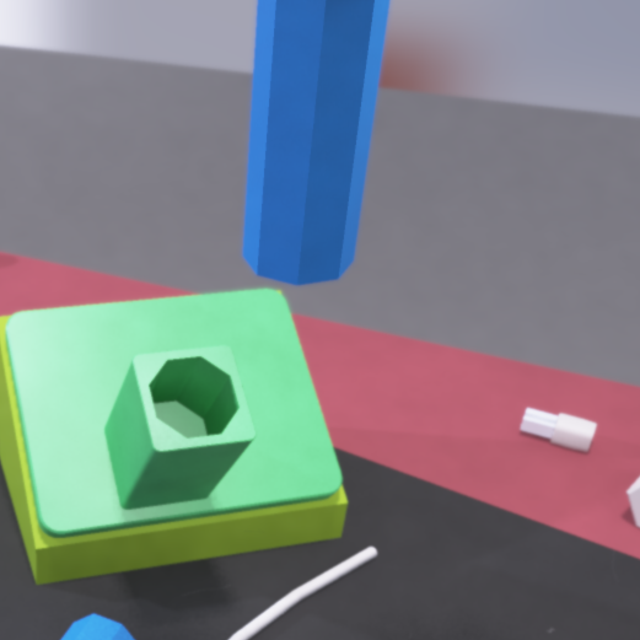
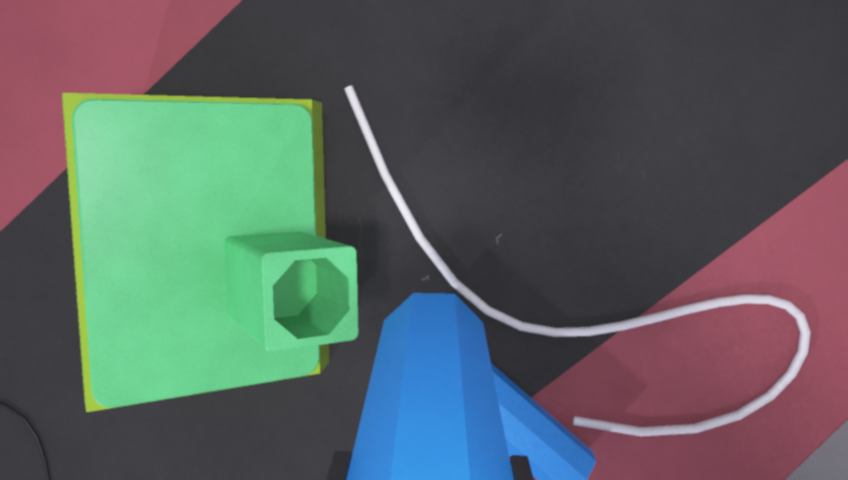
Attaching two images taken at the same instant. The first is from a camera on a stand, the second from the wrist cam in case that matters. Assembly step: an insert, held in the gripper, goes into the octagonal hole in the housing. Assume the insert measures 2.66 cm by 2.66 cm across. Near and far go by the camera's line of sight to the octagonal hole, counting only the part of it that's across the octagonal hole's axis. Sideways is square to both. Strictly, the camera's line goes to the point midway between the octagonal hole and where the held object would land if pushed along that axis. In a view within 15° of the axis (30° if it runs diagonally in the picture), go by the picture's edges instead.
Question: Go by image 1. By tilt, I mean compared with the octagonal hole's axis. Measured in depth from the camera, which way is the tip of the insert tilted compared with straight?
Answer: Toward the camera
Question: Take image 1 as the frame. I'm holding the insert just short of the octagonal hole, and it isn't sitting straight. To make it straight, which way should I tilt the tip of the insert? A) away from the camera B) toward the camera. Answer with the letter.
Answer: A
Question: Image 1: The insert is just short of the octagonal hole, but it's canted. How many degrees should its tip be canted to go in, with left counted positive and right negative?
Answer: +22.9°
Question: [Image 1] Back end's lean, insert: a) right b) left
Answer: b
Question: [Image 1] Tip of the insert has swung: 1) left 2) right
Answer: 2
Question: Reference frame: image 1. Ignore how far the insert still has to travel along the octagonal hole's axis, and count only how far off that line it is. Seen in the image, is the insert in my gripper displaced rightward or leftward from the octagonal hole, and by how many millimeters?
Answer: Rightward, 5 mm
